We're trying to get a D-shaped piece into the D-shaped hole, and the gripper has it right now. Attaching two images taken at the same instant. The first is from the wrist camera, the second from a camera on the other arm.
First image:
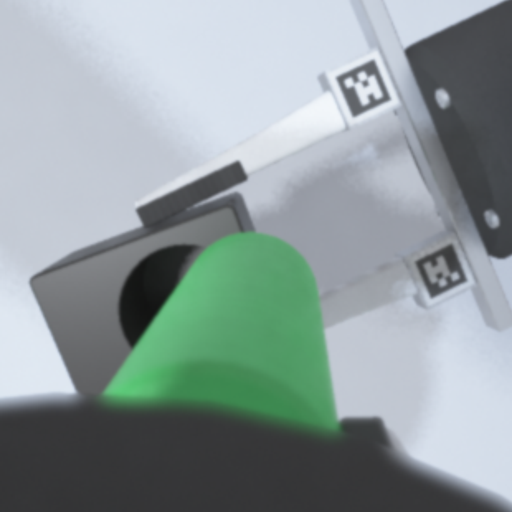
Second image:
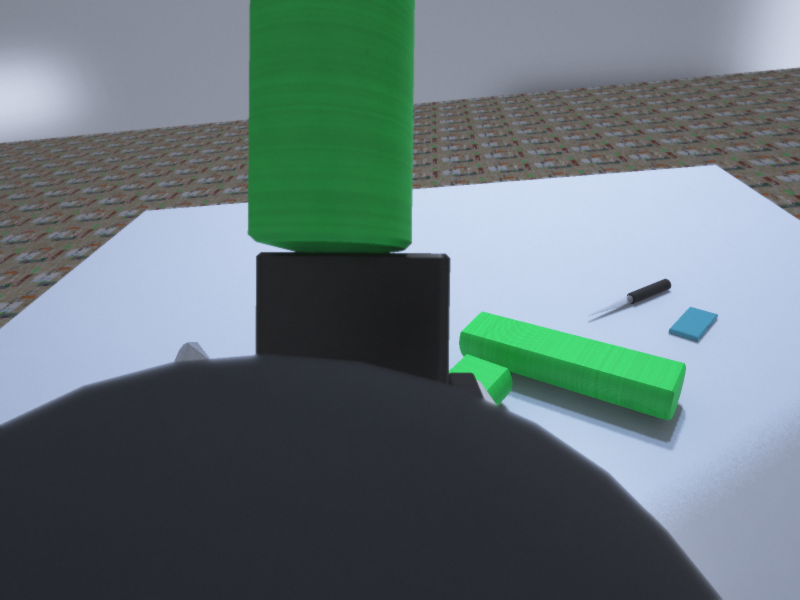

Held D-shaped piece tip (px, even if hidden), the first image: (251, 298)
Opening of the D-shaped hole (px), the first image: (186, 311)
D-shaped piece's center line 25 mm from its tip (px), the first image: (246, 319)
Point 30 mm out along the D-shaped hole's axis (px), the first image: (172, 338)
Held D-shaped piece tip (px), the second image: (323, 248)
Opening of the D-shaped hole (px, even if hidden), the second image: (351, 257)
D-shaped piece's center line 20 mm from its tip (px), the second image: (324, 140)
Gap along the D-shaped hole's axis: 0.9 mm
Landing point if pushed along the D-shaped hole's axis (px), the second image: (323, 253)
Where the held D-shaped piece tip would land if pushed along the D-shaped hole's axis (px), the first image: (251, 297)

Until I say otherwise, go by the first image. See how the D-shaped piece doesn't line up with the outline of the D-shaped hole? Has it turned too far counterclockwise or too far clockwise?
clockwise

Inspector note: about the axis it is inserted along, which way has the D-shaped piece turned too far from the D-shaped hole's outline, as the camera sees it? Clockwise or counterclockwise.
clockwise

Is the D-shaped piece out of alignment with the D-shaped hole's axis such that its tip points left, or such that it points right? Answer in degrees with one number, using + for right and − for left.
1

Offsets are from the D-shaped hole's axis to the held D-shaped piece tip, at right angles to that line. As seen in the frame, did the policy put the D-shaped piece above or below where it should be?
Above

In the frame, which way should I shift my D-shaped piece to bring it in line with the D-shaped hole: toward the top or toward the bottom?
bottom

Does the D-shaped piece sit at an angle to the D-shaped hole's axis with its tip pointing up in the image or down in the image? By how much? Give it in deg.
0°

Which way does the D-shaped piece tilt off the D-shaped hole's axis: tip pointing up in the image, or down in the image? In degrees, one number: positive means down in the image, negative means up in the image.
0

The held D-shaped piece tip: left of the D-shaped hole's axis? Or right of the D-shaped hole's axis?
Right

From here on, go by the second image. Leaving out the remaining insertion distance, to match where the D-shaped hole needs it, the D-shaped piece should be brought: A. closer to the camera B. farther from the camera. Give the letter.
B

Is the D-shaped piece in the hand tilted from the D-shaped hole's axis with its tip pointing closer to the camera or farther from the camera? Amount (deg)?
1° closer
